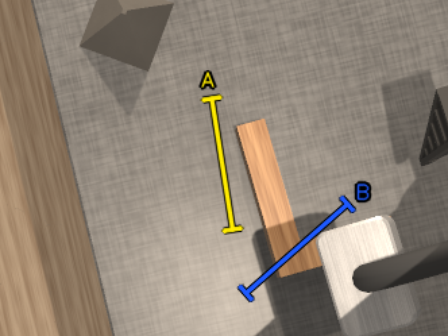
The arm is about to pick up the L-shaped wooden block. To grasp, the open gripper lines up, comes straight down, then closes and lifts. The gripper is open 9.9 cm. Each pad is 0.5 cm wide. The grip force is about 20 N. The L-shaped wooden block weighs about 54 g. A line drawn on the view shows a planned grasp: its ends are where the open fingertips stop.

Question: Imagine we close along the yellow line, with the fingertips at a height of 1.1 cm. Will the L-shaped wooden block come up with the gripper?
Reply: No.
